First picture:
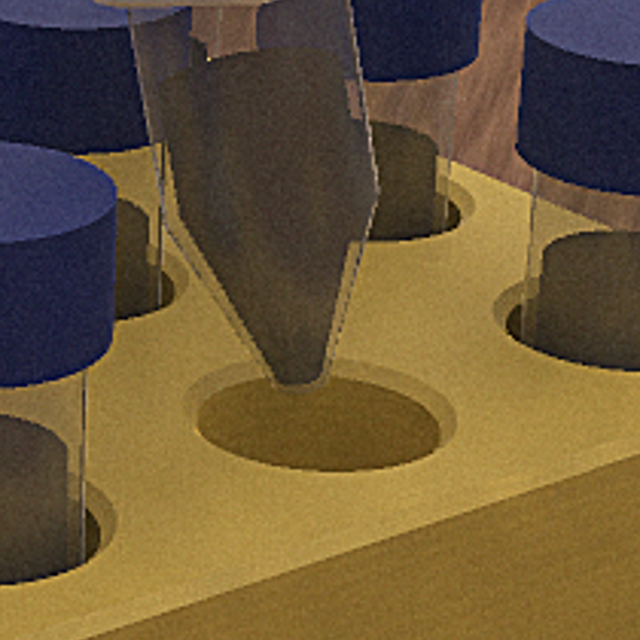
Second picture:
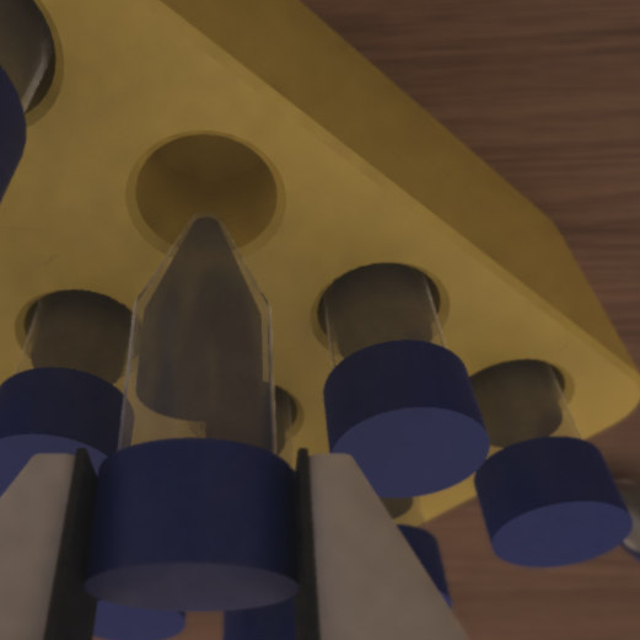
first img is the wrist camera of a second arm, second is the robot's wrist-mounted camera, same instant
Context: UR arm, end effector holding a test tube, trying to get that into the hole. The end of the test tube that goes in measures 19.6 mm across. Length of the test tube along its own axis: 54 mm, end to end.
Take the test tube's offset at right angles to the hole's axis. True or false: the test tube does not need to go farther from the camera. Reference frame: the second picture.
True
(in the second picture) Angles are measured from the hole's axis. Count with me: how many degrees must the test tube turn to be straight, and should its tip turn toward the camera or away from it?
12 degrees, away from the camera.
